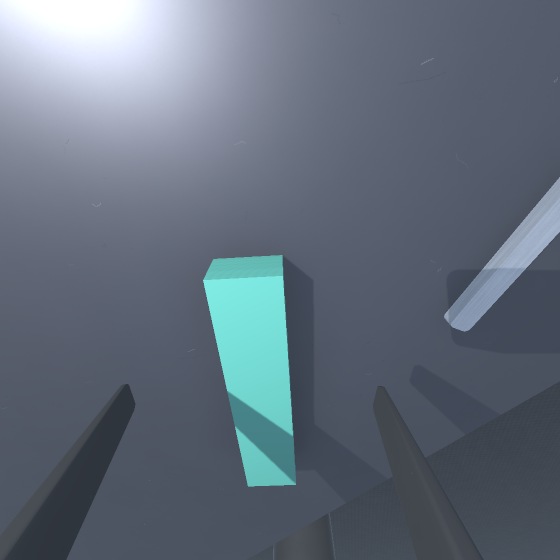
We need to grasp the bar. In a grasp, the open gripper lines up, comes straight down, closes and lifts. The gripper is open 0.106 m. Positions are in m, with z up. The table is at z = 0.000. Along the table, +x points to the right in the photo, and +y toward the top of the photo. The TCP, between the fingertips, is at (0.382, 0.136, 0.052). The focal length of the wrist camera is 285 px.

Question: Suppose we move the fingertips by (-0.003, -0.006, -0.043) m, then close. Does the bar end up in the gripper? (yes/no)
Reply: yes
